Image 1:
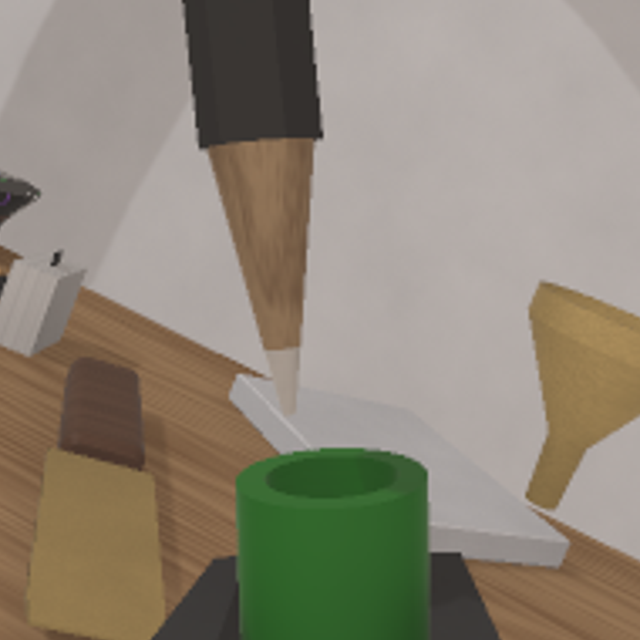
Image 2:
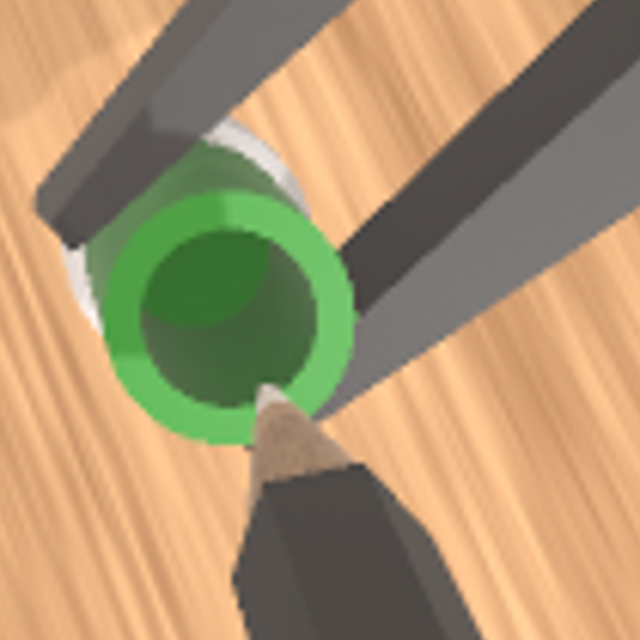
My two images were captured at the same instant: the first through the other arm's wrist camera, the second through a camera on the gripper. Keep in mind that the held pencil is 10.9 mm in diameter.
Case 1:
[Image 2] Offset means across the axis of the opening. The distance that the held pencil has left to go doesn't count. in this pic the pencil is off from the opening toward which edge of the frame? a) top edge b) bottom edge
b

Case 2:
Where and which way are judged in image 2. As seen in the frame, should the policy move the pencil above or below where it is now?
Above
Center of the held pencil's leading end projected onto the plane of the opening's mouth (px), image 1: [290, 472]

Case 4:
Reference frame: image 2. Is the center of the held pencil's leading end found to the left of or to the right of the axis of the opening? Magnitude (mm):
Right, 2 mm

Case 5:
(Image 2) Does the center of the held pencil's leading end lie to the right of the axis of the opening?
Yes
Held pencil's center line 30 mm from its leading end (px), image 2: [352, 611]
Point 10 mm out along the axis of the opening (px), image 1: [330, 364]

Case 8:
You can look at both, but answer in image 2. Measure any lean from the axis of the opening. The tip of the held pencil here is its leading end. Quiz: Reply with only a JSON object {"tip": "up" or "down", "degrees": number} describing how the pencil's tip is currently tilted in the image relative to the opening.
{"tip": "up", "degrees": 6}

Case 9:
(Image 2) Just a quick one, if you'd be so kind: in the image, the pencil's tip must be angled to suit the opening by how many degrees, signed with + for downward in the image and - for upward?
+6°
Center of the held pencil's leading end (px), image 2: [266, 391]
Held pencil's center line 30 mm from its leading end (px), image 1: [253, 72]
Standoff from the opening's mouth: 5 mm
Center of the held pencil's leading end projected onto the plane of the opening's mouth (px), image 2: [255, 371]
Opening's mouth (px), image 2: [229, 318]
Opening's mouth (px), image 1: [332, 475]
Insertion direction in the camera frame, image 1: [0.01, 0.99, 0.12]
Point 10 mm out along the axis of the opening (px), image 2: [248, 354]
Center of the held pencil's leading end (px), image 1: [289, 414]

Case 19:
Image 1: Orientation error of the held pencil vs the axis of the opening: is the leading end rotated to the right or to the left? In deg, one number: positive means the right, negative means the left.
5

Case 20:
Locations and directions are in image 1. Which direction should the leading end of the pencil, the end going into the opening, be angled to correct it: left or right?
left
